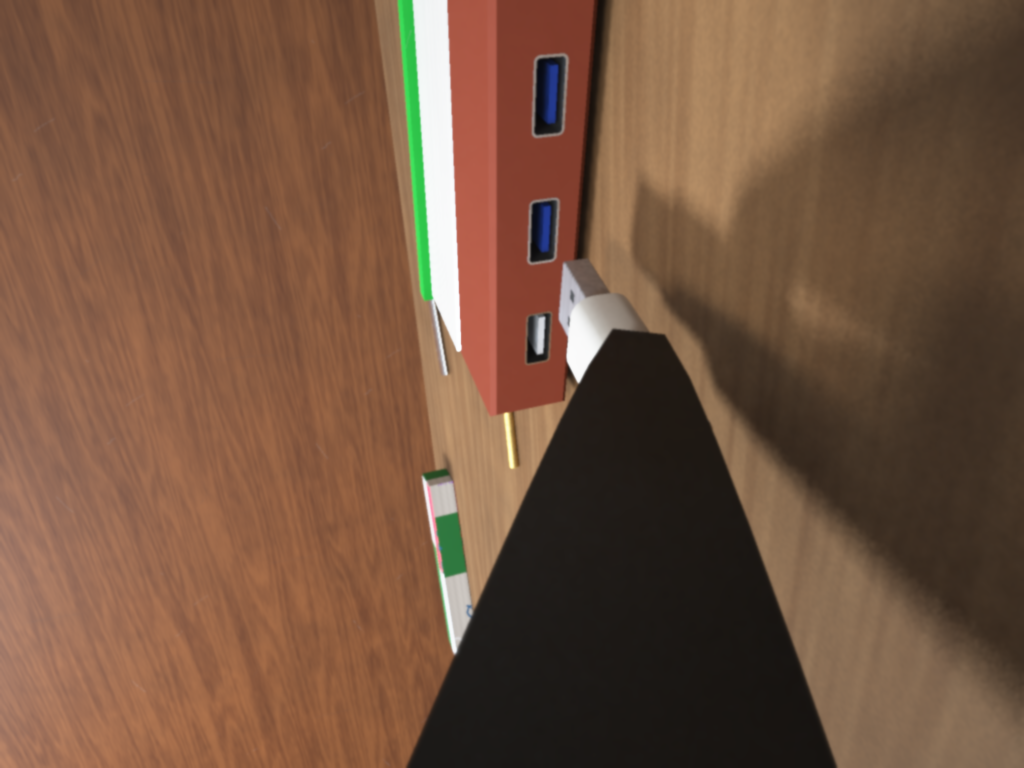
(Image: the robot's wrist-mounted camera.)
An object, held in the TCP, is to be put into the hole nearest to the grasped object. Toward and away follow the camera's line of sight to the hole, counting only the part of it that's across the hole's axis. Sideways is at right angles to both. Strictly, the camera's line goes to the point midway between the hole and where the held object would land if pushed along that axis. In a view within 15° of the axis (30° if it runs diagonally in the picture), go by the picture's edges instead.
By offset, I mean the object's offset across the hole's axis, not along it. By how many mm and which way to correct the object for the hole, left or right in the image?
2 mm right

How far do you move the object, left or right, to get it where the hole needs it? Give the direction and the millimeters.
2 mm right

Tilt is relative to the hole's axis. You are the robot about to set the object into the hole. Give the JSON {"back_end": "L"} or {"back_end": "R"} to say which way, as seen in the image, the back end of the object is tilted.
{"back_end": "L"}

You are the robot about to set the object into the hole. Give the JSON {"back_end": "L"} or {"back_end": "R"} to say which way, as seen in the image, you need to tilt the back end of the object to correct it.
{"back_end": "R"}

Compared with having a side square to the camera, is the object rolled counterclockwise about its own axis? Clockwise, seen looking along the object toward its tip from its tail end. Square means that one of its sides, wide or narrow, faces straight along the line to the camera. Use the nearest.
No
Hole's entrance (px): [543, 231]
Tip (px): [573, 289]
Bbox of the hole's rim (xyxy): [529, 199, 557, 263]
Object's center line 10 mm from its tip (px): [592, 323]
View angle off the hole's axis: 34°
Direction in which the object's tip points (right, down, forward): [-0.25, -0.64, 0.72]
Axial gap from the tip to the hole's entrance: 20 mm
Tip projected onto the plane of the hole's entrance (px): [534, 237]
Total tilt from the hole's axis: 4°
